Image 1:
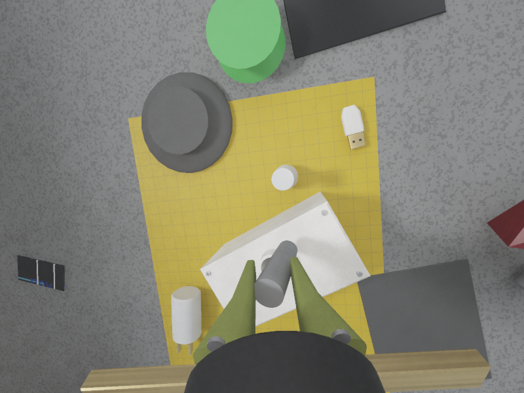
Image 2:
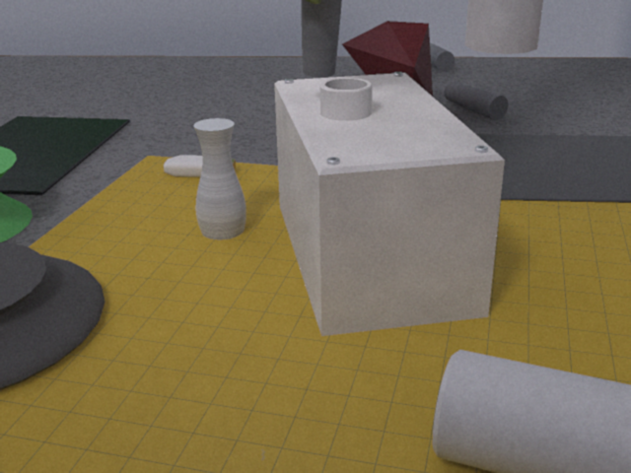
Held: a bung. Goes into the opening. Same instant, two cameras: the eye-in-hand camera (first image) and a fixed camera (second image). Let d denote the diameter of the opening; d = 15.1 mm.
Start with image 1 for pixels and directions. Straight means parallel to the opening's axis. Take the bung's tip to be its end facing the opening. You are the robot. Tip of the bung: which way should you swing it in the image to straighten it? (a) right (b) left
b

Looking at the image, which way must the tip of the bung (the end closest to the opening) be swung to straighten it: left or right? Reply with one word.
left

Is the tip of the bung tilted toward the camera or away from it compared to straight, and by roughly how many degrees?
Toward the camera, 8°

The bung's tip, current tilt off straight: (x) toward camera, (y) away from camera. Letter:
x

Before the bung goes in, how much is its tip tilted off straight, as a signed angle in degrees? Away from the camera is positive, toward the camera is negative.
-8°

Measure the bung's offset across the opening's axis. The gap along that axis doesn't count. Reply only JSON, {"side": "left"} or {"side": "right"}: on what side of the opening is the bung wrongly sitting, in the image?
{"side": "right"}

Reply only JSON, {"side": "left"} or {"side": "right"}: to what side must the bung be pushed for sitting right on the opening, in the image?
{"side": "left"}

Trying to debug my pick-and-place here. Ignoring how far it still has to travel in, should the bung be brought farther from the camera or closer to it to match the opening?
Farther

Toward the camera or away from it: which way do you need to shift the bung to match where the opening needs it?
Away

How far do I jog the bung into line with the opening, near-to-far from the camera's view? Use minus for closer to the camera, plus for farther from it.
+15.9 mm
